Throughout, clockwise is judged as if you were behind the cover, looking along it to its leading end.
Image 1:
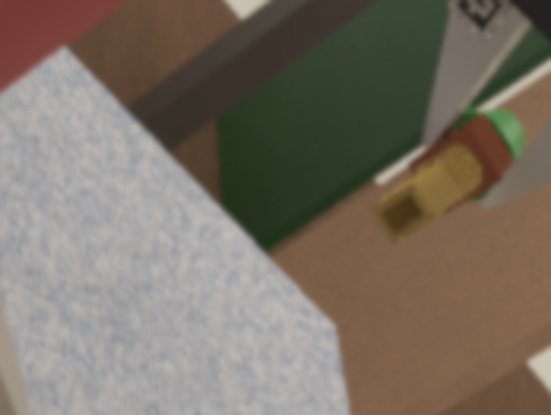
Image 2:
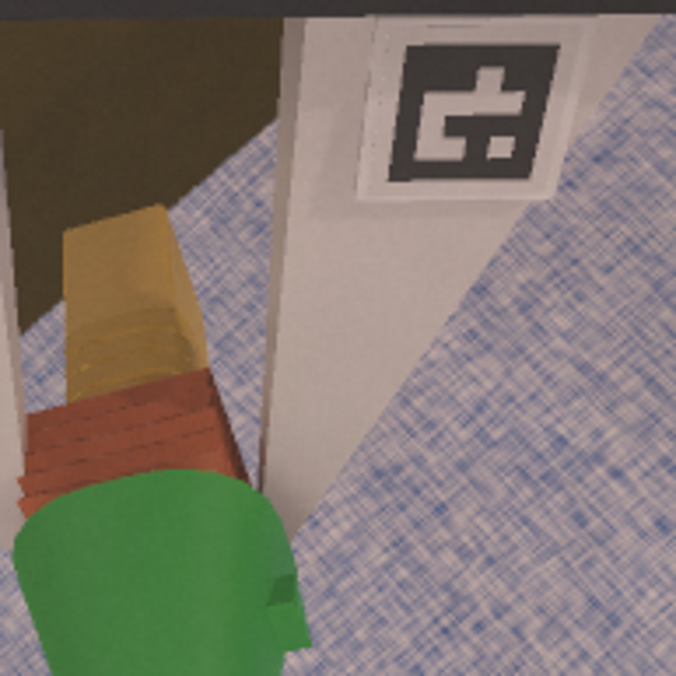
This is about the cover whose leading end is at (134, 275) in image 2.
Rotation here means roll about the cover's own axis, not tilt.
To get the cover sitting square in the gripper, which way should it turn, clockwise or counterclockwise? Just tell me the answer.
Clockwise
